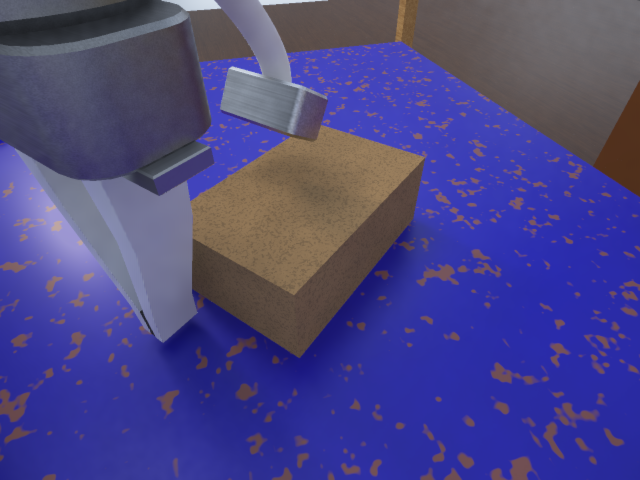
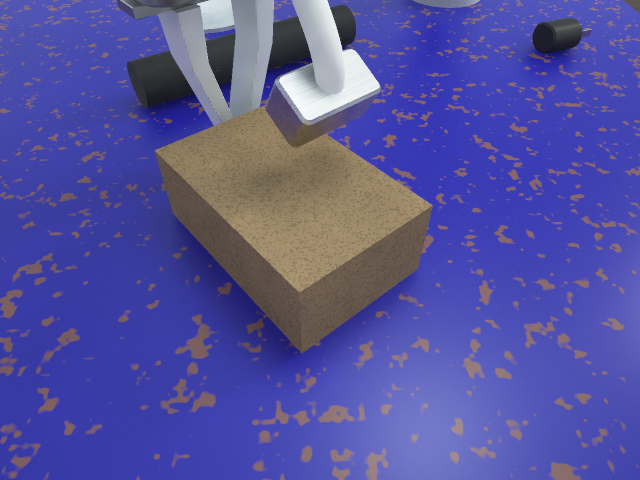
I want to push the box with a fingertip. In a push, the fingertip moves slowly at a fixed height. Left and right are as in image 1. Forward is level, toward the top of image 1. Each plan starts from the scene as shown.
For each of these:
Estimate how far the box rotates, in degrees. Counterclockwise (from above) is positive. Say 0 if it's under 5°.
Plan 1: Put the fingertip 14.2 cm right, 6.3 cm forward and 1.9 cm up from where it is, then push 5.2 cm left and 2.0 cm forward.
22
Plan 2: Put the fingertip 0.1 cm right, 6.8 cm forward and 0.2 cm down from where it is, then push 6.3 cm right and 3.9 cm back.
38
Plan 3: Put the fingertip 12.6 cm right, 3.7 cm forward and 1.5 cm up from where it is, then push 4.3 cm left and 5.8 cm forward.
38
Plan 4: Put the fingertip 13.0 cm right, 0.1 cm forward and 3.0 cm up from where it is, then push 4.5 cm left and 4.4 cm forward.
0
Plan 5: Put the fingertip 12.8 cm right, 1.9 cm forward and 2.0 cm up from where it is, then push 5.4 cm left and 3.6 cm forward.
0
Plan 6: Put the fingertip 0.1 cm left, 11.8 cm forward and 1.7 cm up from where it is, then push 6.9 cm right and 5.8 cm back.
0
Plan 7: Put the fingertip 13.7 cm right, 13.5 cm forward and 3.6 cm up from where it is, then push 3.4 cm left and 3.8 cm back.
0
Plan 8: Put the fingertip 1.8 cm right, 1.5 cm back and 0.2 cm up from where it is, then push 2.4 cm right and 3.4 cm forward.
0
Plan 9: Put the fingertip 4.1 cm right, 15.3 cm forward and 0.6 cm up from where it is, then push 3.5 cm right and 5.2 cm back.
-20
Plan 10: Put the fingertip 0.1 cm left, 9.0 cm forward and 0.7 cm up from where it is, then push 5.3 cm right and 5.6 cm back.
30
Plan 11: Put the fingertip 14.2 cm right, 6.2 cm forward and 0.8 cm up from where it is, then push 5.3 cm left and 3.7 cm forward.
36
